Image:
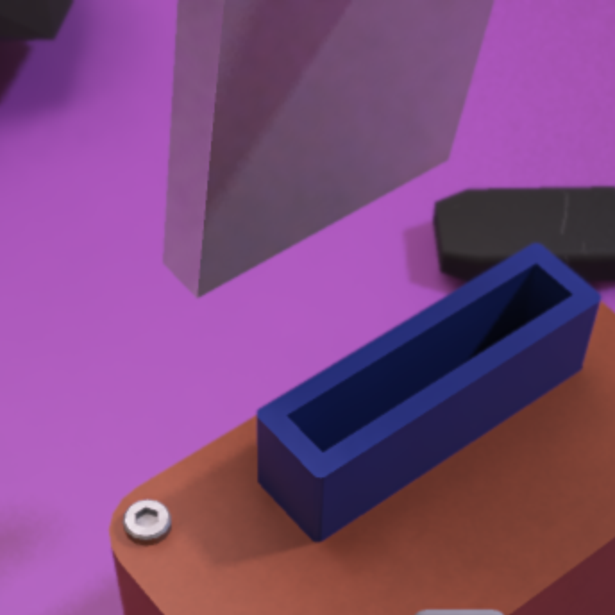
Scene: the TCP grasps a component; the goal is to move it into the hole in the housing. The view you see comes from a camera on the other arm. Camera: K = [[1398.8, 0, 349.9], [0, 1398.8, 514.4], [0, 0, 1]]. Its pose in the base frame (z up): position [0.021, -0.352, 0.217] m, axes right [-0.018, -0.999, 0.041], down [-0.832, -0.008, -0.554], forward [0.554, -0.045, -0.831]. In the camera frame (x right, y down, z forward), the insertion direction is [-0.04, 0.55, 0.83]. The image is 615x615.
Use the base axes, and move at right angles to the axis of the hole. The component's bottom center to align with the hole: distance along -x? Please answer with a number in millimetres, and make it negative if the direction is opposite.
13.1

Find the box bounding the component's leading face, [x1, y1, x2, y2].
[162, 130, 448, 300]

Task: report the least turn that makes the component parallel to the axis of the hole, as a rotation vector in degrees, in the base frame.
[-6, 2, 0]

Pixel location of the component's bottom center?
(312, 210)

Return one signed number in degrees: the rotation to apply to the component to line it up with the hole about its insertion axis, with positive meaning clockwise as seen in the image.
2

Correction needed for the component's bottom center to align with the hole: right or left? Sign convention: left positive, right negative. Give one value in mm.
-15.9

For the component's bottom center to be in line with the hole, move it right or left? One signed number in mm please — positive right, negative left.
15.9

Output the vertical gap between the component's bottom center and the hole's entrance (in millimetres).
10.1 mm

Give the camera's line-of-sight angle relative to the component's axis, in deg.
44°

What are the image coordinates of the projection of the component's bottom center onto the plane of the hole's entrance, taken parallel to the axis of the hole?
(310, 270)

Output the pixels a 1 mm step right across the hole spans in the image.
8.4

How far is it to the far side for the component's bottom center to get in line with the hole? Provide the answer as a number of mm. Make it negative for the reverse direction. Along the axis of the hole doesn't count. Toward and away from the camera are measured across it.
-11.7

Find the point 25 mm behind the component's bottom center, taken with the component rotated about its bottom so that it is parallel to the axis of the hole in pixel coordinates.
(316, 32)

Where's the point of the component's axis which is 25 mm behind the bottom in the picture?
(343, 40)

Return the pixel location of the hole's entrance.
(435, 352)

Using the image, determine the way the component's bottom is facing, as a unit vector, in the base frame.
[0.04, 0.11, -0.99]

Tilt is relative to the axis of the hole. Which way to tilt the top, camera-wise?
Away from the camera.

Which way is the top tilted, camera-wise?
Toward the camera.
